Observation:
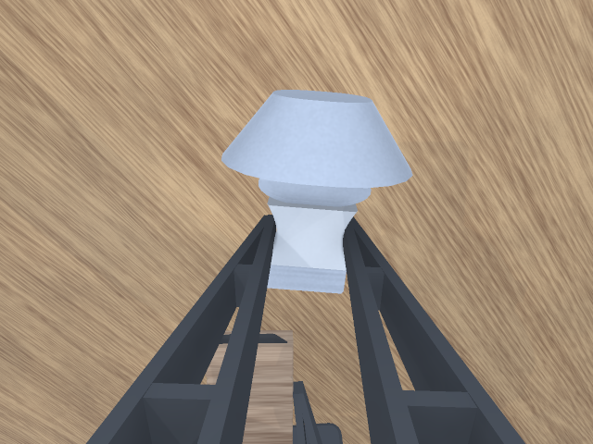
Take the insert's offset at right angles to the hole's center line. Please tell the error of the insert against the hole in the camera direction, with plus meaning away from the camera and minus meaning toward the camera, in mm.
+3.6 mm
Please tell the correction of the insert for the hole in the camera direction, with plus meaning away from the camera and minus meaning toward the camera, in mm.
-3.6 mm
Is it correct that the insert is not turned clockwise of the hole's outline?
No
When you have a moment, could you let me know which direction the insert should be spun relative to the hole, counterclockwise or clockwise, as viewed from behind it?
Counterclockwise
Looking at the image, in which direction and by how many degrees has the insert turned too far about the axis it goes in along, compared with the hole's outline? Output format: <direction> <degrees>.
clockwise 3
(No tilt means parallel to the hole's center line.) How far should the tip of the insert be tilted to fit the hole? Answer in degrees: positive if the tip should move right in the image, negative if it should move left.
+4°
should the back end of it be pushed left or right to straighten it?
left
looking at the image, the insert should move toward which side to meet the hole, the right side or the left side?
the left side
